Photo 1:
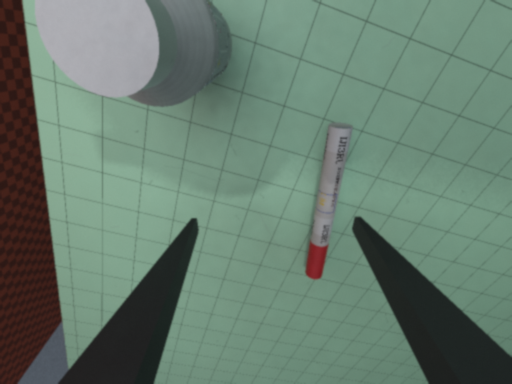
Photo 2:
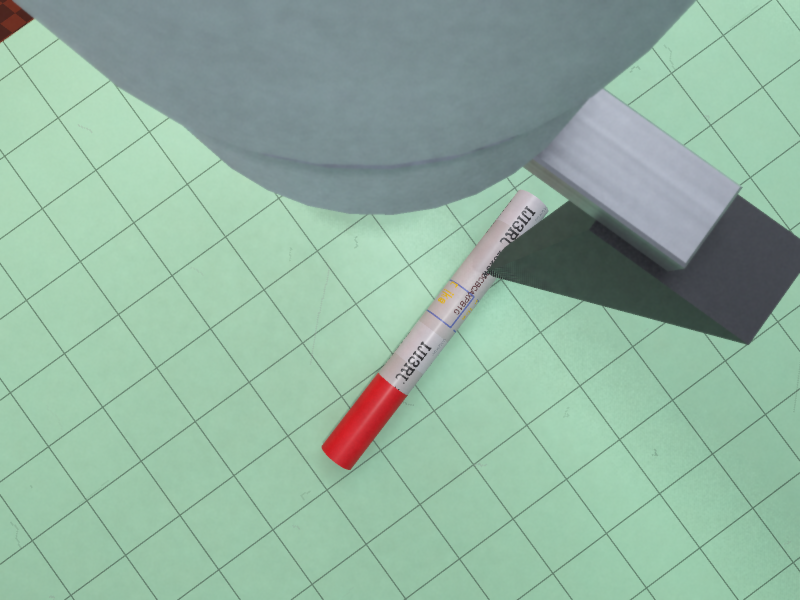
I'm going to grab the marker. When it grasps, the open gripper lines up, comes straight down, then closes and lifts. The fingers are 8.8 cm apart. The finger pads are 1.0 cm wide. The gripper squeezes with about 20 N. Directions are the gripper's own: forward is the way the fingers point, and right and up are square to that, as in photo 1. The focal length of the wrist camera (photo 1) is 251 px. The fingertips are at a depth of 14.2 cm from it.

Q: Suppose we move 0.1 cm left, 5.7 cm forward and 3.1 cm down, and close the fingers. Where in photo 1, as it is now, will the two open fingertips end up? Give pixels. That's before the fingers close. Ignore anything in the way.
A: [215, 211] and [321, 210]

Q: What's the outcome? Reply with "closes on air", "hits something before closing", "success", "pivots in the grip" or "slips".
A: hits something before closing
